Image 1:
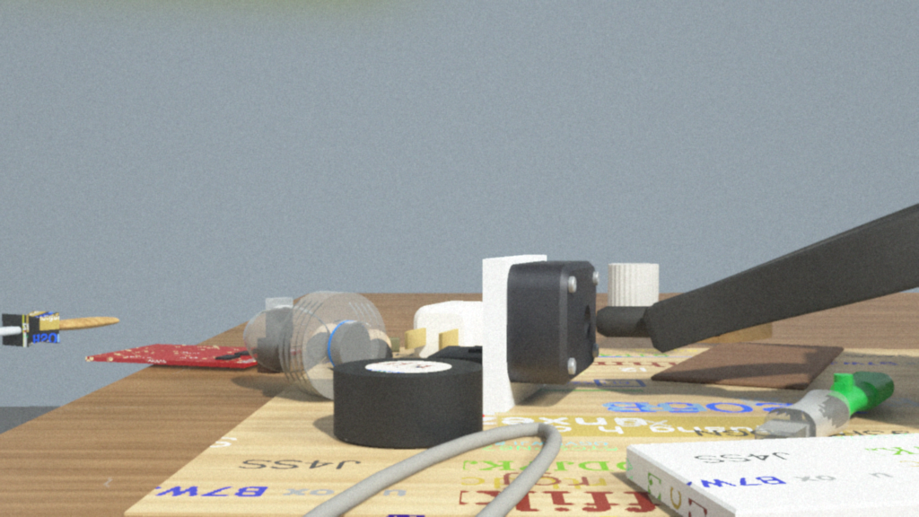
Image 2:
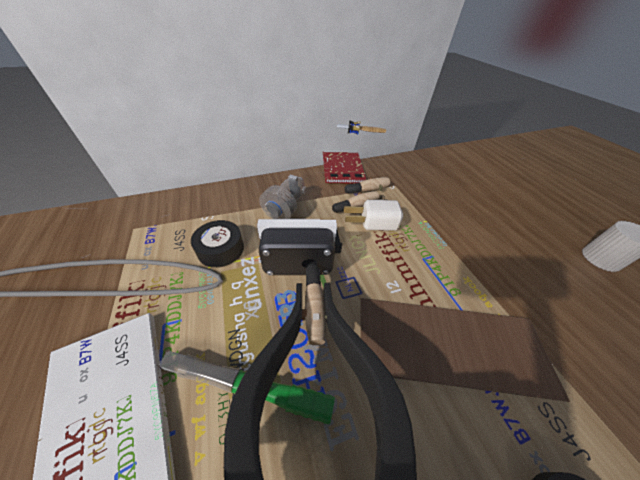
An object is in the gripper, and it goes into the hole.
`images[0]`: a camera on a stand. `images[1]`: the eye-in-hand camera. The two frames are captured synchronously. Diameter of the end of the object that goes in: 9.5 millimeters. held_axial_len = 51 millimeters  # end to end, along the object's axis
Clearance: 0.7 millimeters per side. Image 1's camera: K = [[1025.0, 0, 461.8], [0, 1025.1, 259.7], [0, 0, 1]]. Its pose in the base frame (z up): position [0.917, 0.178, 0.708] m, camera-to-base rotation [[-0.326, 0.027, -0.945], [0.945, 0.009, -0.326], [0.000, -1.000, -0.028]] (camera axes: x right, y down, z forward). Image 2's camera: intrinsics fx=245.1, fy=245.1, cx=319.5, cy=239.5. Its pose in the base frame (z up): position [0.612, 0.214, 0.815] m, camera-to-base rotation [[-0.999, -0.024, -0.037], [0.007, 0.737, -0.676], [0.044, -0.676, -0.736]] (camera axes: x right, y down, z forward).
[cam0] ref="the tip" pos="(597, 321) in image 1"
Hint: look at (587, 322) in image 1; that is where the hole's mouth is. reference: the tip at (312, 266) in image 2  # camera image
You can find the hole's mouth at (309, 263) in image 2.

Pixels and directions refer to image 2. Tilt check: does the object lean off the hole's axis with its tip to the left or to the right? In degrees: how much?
1° left
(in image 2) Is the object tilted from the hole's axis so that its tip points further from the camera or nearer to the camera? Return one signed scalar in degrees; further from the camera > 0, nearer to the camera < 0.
1
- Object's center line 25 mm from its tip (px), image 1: (681, 322)
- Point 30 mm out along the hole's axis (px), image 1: (688, 325)
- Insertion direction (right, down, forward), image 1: [-0.96, -0.01, 0.29]
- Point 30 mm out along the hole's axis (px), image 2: (309, 303)
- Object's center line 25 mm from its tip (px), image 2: (314, 299)
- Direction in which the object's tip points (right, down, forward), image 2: [-0.07, -0.73, 0.68]
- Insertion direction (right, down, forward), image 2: [-0.04, -0.74, 0.67]
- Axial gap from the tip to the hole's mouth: 2.7 mm
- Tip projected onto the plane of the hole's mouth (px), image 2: (312, 263)
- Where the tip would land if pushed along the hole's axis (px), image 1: (588, 321)
